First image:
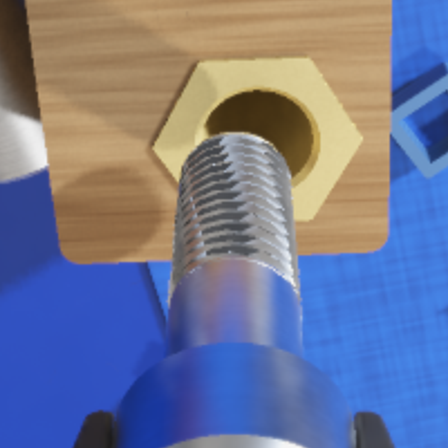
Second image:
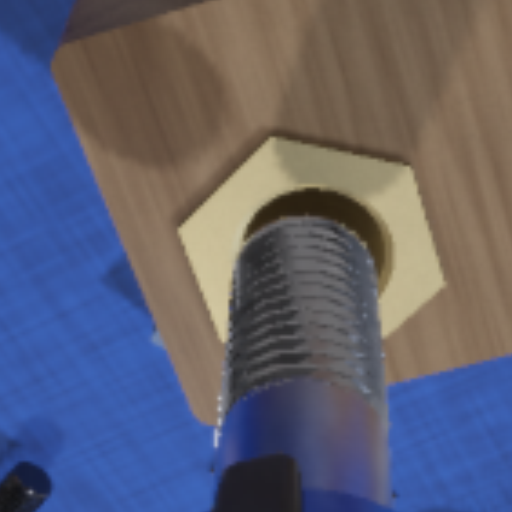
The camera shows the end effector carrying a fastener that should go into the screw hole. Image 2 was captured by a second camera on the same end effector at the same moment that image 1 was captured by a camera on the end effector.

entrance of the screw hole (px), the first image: [257, 143]
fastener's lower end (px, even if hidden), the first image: [234, 179]
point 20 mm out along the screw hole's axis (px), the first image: [259, 197]
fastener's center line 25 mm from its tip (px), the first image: [234, 256]
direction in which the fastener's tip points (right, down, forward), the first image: [0.01, -0.55, 0.84]
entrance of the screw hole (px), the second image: [312, 257]
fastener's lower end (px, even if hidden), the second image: [304, 277]
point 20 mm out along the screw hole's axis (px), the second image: [313, 329]
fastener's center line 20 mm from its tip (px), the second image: [303, 355]
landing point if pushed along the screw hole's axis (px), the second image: [304, 232]
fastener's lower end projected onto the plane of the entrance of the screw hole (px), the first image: [234, 144]
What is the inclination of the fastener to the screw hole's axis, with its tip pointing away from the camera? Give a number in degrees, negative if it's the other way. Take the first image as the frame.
0
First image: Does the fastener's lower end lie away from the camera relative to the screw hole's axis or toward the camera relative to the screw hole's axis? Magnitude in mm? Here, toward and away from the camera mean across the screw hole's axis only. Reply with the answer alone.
0.1 mm away
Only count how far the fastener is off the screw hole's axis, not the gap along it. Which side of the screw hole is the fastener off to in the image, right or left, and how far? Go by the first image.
Left, 4.3 mm
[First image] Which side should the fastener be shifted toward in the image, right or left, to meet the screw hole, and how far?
Right, 4.3 mm
